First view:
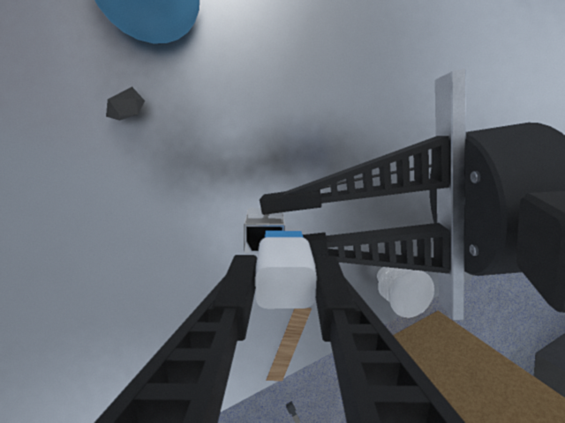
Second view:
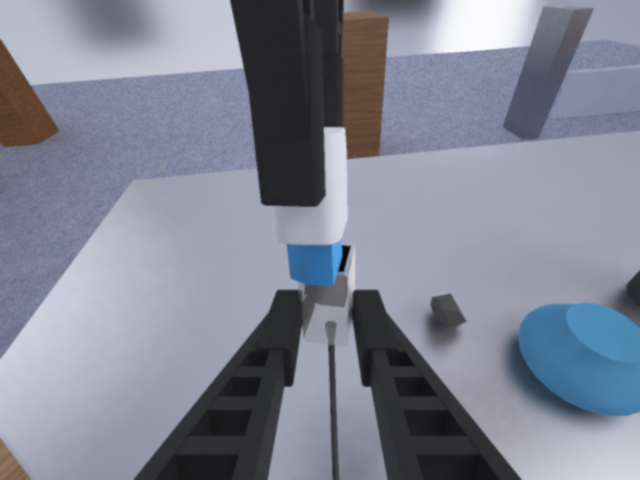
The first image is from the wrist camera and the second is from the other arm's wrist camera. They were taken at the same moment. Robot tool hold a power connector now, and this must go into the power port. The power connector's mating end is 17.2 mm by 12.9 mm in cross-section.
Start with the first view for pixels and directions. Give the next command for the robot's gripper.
Move the power connector 9.4 mm to the left and 2.1 mm toward the viewer. Then guide it straight in.
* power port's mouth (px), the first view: (264, 239)
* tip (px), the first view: (283, 242)
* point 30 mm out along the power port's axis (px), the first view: (262, 269)
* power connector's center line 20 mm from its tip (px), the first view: (284, 262)
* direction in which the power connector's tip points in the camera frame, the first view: [-0.04, -0.29, 0.96]
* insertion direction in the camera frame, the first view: [-0.07, -0.27, 0.96]
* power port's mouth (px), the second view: (328, 256)
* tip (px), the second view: (316, 269)
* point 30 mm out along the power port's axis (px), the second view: (324, 164)
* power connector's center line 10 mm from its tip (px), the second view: (314, 239)
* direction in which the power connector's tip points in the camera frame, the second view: [0.04, 0.91, 0.41]
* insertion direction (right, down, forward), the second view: [0.03, 0.90, 0.44]
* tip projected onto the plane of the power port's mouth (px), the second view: (316, 271)
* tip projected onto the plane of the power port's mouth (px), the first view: (283, 242)
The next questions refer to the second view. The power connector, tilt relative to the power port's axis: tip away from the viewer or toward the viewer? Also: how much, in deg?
toward, 2°
